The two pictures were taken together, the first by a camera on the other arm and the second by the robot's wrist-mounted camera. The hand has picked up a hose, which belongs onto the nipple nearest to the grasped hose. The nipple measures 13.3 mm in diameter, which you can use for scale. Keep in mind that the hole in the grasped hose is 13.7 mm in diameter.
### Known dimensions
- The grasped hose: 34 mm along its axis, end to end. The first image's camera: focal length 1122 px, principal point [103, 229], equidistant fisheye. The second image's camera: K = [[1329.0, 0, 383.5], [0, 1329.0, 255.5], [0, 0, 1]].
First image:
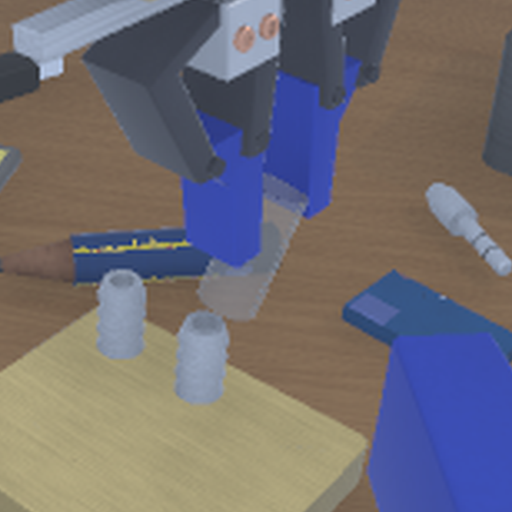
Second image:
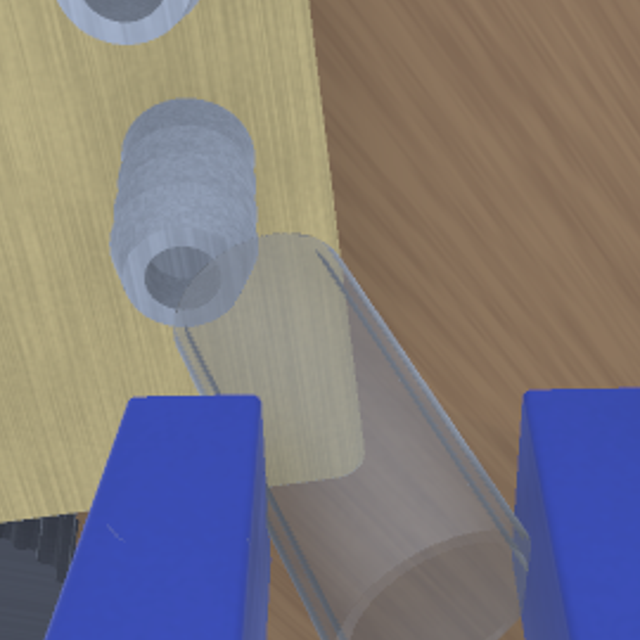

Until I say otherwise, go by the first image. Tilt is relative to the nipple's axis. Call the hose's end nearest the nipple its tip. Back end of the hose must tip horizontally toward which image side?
Left

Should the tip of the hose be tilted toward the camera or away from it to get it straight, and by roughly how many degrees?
Away from the camera, 11°

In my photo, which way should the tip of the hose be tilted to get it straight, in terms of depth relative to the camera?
Away from the camera

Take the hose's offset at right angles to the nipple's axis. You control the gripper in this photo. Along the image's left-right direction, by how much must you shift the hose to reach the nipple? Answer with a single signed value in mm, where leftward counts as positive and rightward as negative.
+5.0 mm

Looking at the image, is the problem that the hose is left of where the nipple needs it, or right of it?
It's right of it.

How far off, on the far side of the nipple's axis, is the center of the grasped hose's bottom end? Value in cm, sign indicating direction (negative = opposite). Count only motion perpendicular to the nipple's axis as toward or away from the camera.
0.45

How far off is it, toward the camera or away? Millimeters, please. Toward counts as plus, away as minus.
-4.5 mm

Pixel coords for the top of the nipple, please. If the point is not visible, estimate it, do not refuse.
[204, 323]

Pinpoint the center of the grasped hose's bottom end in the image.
[226, 304]

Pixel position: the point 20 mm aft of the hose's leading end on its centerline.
[256, 236]

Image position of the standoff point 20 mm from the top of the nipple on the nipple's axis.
[210, 258]

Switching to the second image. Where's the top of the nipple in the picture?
[183, 278]

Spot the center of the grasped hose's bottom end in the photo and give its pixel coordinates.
[261, 306]

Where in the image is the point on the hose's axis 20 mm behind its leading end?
[356, 469]

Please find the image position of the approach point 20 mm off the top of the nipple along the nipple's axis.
[176, 428]

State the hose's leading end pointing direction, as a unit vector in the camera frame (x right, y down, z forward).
[-0.42, -0.59, 0.69]

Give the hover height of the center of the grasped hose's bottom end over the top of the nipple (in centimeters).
0.33

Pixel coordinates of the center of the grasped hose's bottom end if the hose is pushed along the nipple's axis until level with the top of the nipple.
[260, 284]

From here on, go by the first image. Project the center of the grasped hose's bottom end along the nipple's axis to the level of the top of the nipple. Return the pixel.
[224, 314]
